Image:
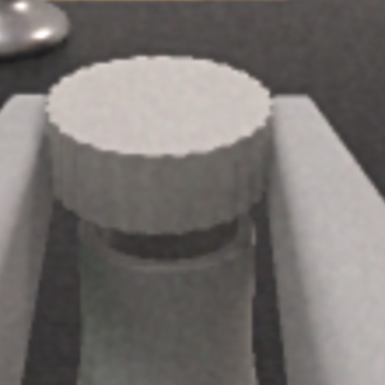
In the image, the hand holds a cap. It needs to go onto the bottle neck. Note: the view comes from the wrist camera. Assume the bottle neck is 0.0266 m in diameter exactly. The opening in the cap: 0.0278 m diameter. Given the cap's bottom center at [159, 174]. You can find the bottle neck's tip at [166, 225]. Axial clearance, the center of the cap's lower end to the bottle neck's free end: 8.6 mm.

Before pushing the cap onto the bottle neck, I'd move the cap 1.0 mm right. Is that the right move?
No. Tilt the cap's back end 5° farther from the camera, pivoting on its bottom. Then make that move, and slide it straight on.
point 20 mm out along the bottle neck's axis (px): [166, 103]
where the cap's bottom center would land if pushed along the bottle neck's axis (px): [159, 225]
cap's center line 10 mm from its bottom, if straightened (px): [159, 112]
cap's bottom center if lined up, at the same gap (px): [166, 174]
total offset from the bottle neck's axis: 1.0 mm
